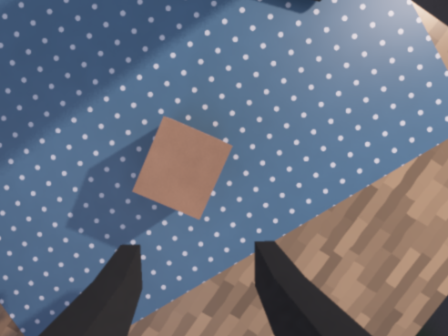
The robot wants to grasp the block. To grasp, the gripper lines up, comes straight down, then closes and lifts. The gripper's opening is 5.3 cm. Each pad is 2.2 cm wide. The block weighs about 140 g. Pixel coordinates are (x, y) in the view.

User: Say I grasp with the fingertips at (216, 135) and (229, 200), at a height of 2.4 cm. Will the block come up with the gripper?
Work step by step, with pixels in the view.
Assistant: Way in: a finger hits the block at (204, 140).
Answer: No.
